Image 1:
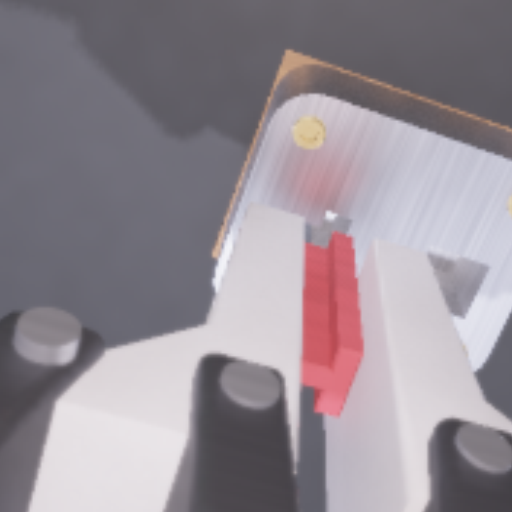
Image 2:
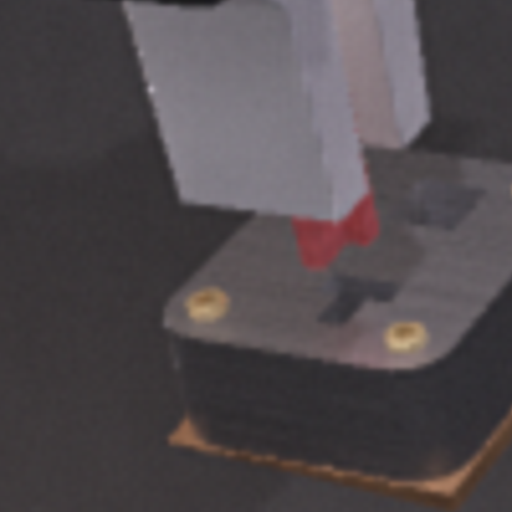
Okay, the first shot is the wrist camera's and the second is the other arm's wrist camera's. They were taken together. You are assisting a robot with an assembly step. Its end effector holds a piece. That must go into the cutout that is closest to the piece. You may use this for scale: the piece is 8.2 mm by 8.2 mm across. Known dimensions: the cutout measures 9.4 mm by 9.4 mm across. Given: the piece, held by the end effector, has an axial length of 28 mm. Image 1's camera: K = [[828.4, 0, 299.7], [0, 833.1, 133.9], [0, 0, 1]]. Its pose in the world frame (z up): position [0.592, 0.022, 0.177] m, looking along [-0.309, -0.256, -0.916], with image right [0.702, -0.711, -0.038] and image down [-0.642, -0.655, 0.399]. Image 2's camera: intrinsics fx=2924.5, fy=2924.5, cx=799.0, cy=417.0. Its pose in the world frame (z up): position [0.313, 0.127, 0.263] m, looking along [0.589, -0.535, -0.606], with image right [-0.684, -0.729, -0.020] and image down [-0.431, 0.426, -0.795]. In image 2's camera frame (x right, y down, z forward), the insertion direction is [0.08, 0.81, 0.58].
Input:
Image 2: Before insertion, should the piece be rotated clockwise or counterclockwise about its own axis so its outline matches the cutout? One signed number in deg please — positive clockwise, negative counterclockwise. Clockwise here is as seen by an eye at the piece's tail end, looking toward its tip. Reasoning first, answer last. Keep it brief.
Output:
Across its tip, its midline runs from (298, 246) to (364, 253)
Matched to the cutout, that would run from (299, 245) to (363, 254)
So it's rolled about 2° counterclockwise
Final answer: 2

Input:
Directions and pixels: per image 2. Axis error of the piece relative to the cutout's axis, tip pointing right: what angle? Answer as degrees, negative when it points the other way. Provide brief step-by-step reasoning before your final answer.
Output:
Tip at (331, 250)
10 mm back along its center line: (313, 173)
If it were straight, that would be at (315, 173)
The difference has a component of 1.5 px left
At about 9.21 px/mm, that's 1.5 / 9.21 = 0.2 mm
Its tail end leans asin(0.2 / 10) = 1° that way, so its tip points right
Final answer: 1

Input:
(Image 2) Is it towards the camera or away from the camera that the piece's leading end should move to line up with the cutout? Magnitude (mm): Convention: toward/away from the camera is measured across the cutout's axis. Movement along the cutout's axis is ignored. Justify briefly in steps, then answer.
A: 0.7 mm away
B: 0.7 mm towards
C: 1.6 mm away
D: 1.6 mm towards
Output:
Image 2: tip at (331, 250), cutout at (349, 301)
Image 1: tip at (314, 253), cutout at (310, 237)
Let g be the gap along the axis, d the offset away from image 2's camera, and s the offset to the right in image 2
s ≈ -0.8 mm
In image 2 it looks 6.0 mm out along the axis: 0.85 g + 0.53 d = 6.0
In image 1 it looks 0.5 mm across the axis (right is positive): 0.96 d + 0.27 s = 0.5
Solving: g = 6.6 mm, d = 0.7 mm
Final answer: B

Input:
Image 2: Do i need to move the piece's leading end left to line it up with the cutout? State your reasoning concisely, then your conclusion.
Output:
Tip at (331, 250), cutout at (349, 301)
Gap along the axis ≈ 6.6 mm
Pushed straight in, it lands at (341, 299)
Its miss has a component of 7.0 px left
Scale that way ≈ 8.94 px/mm
Offset = 7.0 / 8.94 = 0.8 mm
Final answer: No
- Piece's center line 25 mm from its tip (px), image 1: (313, 361)
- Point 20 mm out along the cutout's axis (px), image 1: (310, 313)
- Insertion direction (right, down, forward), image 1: [0.01, -0.34, 0.94]
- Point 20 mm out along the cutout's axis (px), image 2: (317, 148)
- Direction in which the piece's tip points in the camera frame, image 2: [0.10, 0.81, 0.58]
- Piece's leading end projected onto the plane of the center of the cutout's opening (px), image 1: (314, 231)

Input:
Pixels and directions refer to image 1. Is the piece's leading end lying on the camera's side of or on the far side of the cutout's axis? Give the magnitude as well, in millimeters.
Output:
Camera's side, 1.0 mm

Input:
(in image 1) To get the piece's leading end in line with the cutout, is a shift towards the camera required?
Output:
No

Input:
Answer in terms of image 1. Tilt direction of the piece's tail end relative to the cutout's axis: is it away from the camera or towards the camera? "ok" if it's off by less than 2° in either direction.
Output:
ok

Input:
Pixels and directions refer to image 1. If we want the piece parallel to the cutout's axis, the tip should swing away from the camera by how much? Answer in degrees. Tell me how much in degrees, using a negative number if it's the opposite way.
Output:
-1
